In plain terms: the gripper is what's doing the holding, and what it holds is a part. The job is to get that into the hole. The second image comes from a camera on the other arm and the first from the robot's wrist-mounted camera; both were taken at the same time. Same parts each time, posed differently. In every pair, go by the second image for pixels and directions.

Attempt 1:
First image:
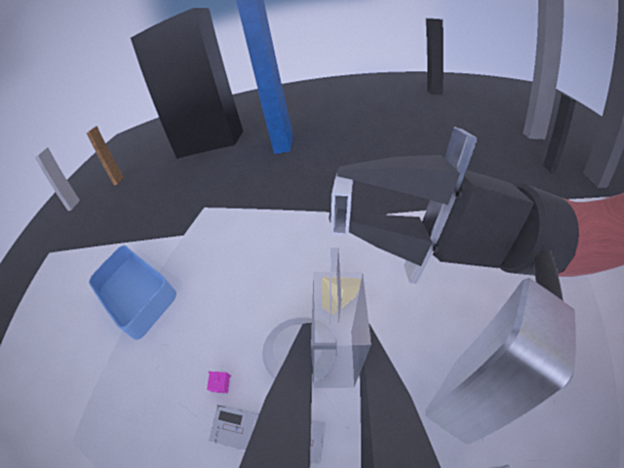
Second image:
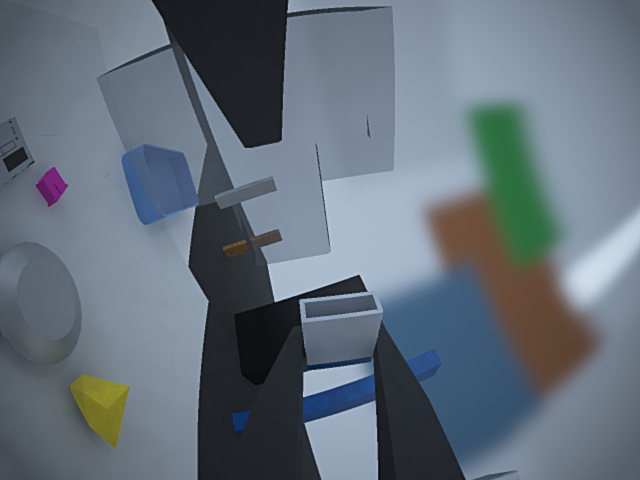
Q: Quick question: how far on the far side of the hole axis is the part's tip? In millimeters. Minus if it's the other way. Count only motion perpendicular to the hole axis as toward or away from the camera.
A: -0.4
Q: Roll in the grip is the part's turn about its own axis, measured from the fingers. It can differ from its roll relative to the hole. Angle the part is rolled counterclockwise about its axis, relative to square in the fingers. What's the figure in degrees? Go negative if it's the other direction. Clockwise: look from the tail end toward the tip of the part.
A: 0

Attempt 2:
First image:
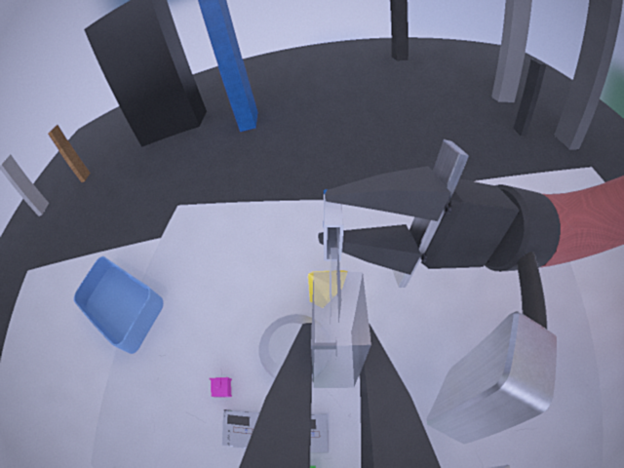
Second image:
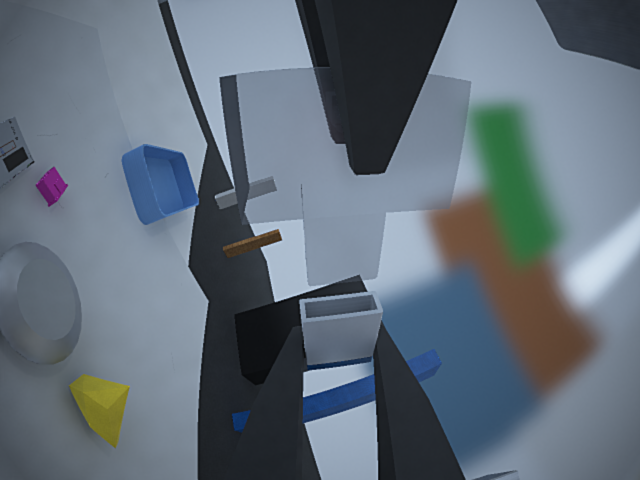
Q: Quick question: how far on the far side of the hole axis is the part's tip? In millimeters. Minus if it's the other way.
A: 0.0
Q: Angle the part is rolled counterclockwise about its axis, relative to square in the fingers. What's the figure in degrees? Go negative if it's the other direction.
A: 0

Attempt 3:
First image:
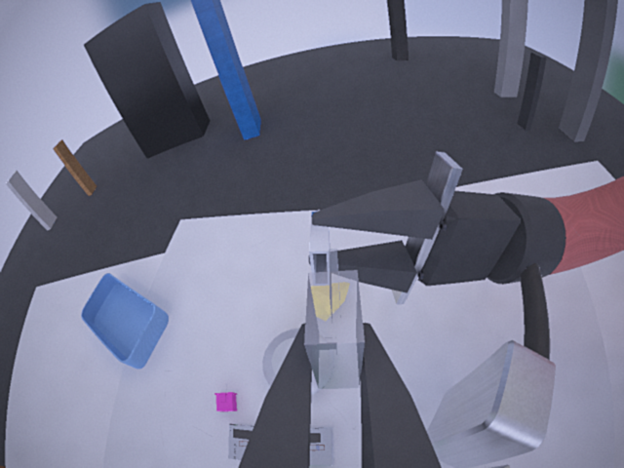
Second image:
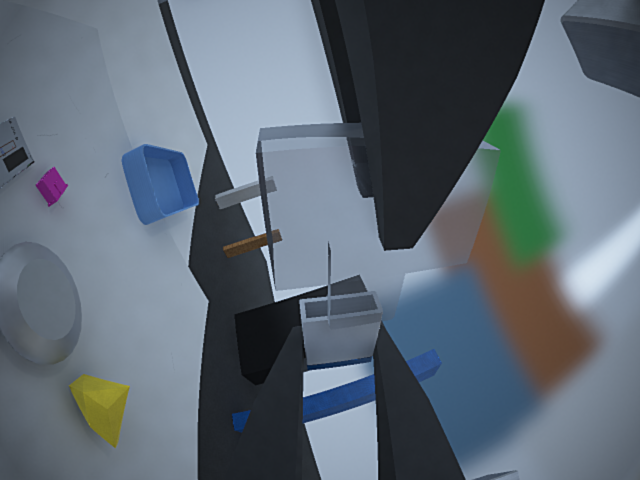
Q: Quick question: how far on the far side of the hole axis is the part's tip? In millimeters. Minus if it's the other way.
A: -4.5
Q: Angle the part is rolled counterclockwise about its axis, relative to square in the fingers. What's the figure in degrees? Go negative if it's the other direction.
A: 5
